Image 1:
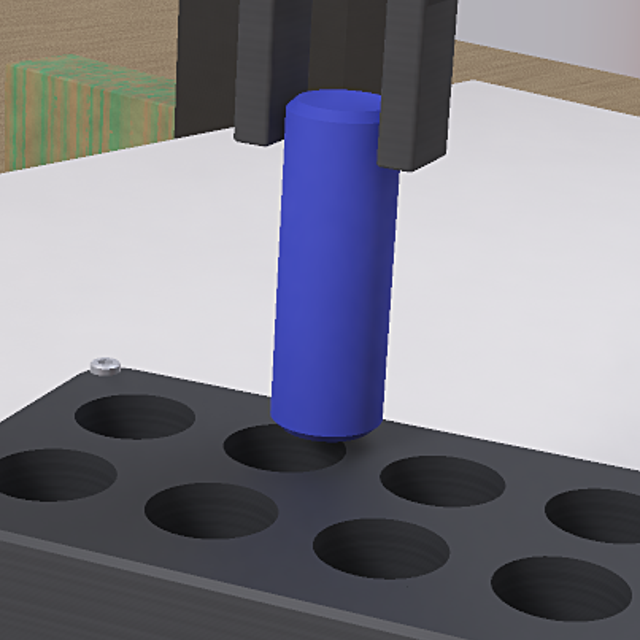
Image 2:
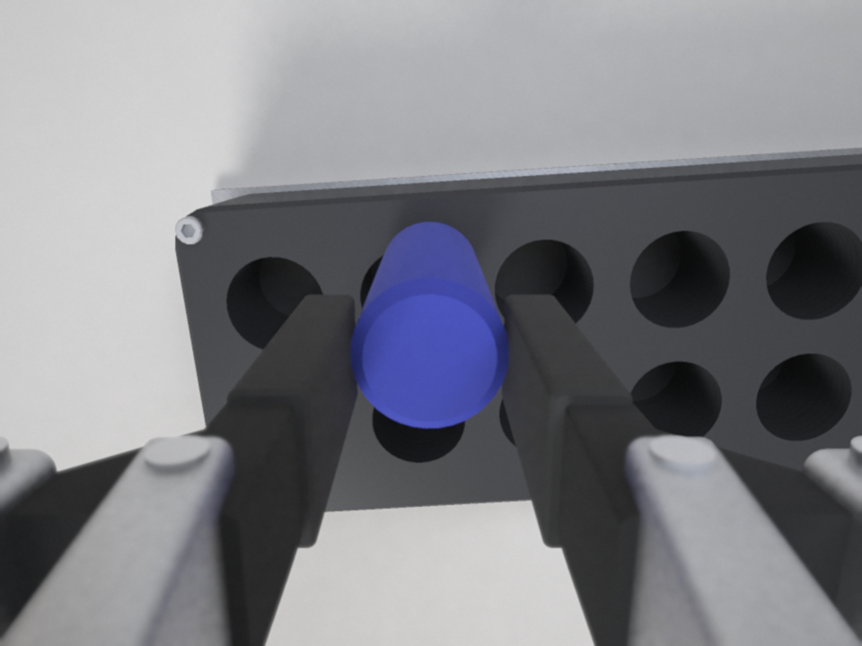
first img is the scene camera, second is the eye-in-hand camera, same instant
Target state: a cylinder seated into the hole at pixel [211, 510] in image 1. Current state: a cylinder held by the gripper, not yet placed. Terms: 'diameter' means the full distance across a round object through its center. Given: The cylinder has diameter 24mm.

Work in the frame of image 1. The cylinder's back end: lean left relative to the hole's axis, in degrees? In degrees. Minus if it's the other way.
0
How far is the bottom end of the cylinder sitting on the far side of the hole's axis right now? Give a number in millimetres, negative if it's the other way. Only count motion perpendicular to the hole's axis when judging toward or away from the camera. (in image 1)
+38
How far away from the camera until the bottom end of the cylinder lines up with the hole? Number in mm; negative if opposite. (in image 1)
-38
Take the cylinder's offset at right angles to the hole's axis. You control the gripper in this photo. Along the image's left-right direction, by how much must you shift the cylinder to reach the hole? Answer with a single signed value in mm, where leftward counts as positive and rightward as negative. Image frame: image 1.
+22 mm
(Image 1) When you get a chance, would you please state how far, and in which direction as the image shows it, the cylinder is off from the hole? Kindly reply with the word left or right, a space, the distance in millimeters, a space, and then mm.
right 22 mm
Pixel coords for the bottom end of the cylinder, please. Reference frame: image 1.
[326, 423]
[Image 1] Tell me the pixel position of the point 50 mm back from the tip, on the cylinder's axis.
[339, 198]
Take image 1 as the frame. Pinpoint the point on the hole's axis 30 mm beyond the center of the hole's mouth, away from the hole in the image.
[217, 365]
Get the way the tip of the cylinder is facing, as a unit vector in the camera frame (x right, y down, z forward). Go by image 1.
[-0.07, 0.96, 0.28]
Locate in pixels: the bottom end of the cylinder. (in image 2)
[429, 268]
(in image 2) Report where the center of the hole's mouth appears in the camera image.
[418, 420]
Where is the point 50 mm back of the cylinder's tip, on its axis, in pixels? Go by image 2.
[429, 321]
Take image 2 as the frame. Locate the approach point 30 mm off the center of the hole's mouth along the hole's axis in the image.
[416, 474]
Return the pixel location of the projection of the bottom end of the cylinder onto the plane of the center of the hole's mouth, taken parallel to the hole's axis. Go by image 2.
[429, 265]
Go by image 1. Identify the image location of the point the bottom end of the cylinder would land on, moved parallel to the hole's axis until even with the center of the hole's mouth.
[325, 439]
